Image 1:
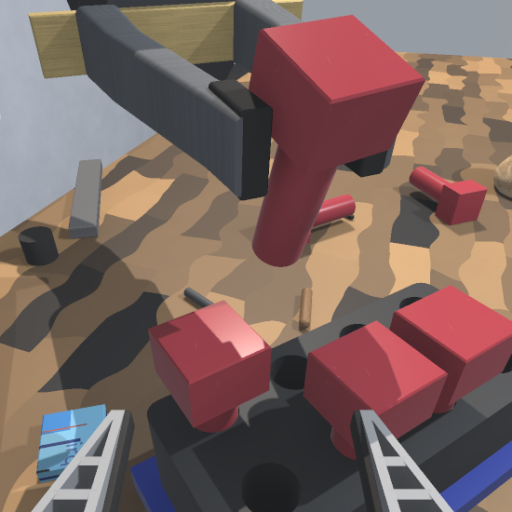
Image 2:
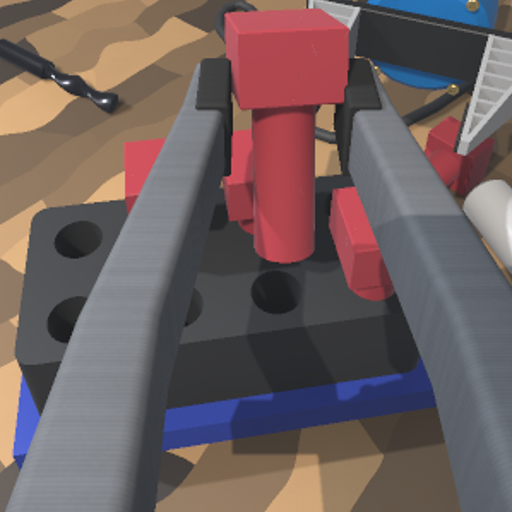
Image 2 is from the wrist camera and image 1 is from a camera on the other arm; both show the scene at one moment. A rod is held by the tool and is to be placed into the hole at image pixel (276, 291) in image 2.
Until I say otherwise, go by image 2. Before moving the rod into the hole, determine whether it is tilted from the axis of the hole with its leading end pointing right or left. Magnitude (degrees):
Right, 3°
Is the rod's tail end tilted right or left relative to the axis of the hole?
Left
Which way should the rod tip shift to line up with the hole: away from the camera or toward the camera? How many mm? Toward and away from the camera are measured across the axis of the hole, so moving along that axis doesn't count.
Away, 16 mm
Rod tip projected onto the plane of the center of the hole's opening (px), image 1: (272, 344)
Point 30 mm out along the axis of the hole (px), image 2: (278, 233)
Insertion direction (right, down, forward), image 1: [0.01, 0.77, 0.64]
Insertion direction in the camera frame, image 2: [0.00, 0.78, 0.63]
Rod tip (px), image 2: (284, 246)
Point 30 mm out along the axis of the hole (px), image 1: (299, 306)
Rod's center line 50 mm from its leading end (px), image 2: (283, 72)
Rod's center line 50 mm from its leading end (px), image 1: (323, 110)
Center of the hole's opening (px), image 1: (293, 371)
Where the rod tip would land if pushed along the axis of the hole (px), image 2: (280, 334)
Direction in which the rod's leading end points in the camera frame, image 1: [-0.16, 0.52, 0.84]
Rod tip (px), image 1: (276, 246)
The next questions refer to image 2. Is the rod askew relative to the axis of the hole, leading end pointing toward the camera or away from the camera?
Toward
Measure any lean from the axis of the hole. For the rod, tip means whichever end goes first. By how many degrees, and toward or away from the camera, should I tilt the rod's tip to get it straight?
21 degrees, away from the camera.
